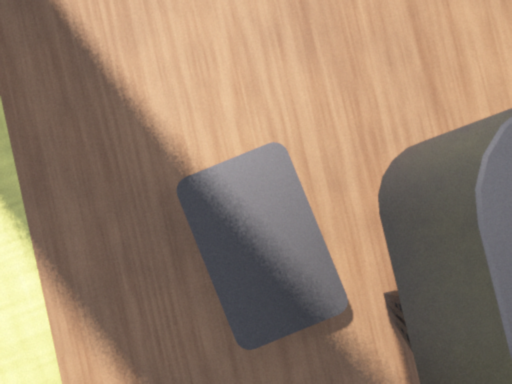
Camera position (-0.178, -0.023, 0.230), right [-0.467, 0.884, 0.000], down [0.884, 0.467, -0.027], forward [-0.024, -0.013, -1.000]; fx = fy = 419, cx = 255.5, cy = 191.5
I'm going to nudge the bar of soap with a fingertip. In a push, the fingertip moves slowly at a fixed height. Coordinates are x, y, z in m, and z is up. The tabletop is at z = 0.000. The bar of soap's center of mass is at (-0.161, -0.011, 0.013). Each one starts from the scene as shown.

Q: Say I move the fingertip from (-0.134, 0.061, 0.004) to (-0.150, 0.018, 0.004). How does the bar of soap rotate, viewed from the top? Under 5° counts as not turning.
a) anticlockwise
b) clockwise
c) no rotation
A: c

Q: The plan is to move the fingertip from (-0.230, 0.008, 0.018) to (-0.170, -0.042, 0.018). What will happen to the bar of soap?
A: It slides, and turns counterclockwise by about 40° (seen from above).

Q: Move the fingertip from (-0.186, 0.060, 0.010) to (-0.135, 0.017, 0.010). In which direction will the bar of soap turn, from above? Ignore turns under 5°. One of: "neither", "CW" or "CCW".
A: CW
